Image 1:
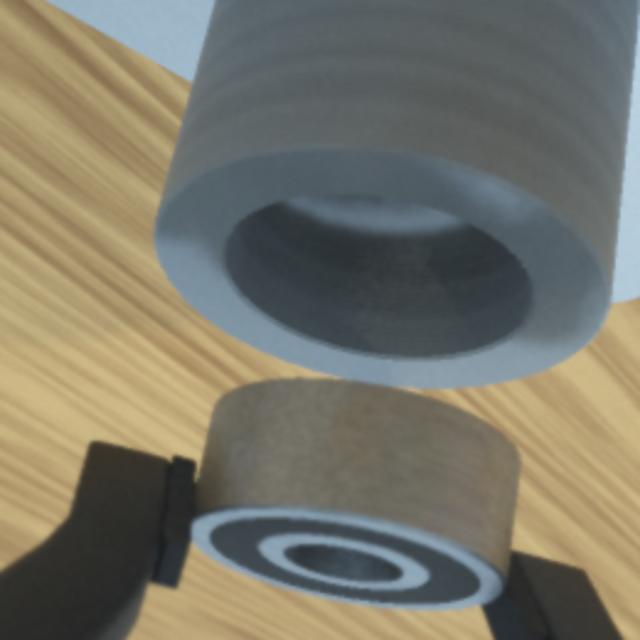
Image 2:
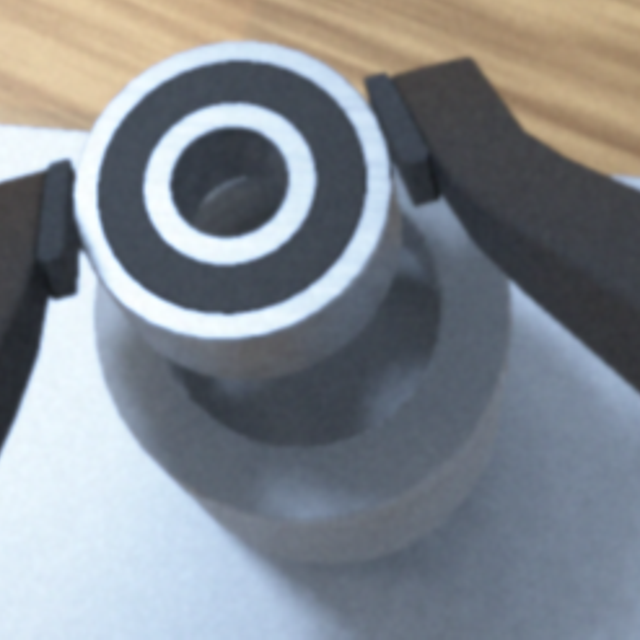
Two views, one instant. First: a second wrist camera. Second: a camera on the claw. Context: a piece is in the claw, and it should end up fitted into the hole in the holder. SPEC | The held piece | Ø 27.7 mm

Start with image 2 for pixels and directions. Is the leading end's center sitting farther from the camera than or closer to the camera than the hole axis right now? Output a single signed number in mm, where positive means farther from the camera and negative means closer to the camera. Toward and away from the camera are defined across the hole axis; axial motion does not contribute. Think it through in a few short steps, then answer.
Image 2: leading end at (248, 229), hole at (295, 299)
Image 1: leading end at (364, 442), hole at (375, 285)
Let g be the gap along the axis, d the offset away from image 2's camera, and s the offset to the right in image 2
s ≈ -1.9 mm
In image 2 it looks 7.3 mm out along the axis: 0.29 g + 0.96 d + 0.02 s = 7.3
In image 1 it looks 13.9 mm out along the axis: 0.87 g + 0.49 d - 0.05 s = 13.9
Solving: g = 13.9 mm, d = 3.4 mm
So: 3.4
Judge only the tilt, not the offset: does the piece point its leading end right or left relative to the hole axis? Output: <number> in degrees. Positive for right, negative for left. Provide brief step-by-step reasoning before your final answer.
Leading end at (248, 229)
10 mm back along its center line: (231, 186)
If it were straight, that would be at (234, 191)
The difference has a component of 1.3 px left
At about 11.63 px/mm, that's 1.3 / 11.63 = 0.1 mm
Its back end leans asin(0.1 / 10) = 1° that way, so its leading end points right
So: 1
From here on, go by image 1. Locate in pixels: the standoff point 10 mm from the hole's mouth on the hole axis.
(357, 383)
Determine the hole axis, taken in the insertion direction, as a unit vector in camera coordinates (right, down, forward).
[0.20, -0.88, 0.43]
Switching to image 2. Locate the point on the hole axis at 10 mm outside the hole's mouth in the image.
(285, 269)
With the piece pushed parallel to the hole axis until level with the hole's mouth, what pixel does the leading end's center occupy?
(266, 275)
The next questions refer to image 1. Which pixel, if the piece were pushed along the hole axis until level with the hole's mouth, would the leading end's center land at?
(388, 307)
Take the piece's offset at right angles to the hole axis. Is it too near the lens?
No
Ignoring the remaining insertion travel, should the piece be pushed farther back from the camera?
No.
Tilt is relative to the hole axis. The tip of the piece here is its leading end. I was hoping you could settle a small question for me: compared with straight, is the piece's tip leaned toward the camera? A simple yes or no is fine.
Yes
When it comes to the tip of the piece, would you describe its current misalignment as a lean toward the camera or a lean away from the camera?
Toward
